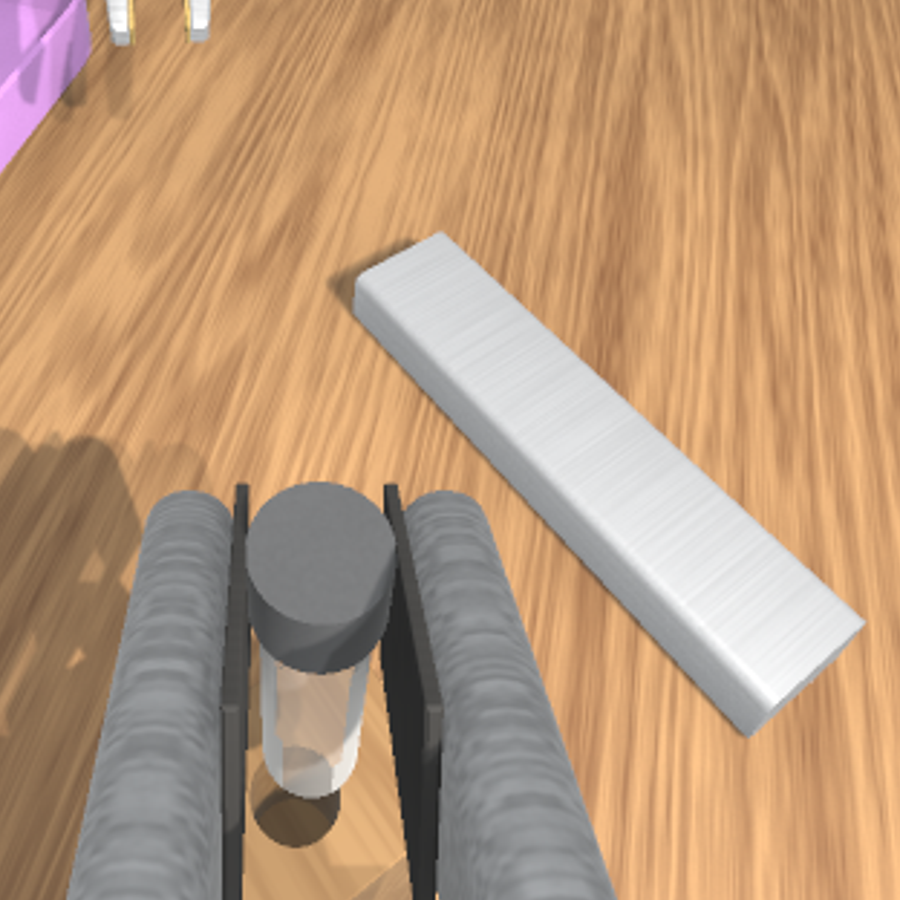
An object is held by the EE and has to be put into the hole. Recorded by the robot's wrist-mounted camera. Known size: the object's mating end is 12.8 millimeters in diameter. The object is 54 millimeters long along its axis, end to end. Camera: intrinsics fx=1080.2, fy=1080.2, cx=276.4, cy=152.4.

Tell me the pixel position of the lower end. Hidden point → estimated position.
(309, 747)

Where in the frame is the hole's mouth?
(295, 795)

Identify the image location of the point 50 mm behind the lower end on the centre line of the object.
(319, 568)

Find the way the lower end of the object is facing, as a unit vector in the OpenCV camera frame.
[0.00, 0.74, 0.67]

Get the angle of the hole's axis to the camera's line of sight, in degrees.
17 deg

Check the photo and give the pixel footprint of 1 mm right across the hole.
6.9

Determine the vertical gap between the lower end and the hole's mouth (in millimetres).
18.8 mm

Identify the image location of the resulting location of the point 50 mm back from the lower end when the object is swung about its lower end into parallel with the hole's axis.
(319, 568)

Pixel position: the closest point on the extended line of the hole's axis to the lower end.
(296, 747)

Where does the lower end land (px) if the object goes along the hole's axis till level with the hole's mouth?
(307, 795)

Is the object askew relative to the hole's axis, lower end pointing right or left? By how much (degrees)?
0 deg

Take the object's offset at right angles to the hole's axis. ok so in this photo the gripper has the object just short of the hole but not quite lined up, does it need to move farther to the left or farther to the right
farther to the left

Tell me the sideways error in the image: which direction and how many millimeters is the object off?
Right, 1.7 mm
